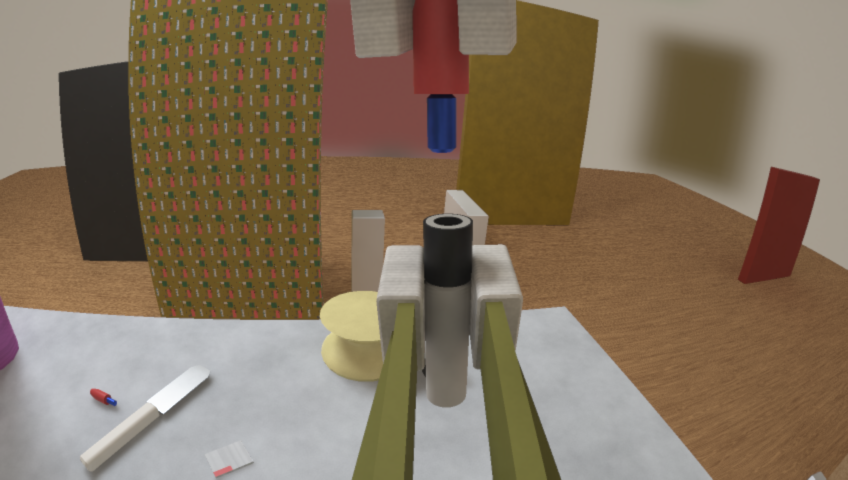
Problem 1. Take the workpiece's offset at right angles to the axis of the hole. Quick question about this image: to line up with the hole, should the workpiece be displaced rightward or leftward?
It should be displaced rightward.

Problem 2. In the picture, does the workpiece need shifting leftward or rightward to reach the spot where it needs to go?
It needs shifting rightward.

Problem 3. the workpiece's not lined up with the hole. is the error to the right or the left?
to the left

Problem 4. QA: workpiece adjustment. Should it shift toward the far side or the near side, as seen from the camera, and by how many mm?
Near side, 1.5 mm

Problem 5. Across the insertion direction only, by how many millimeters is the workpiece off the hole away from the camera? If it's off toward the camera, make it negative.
+1.5 mm

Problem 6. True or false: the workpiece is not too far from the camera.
False
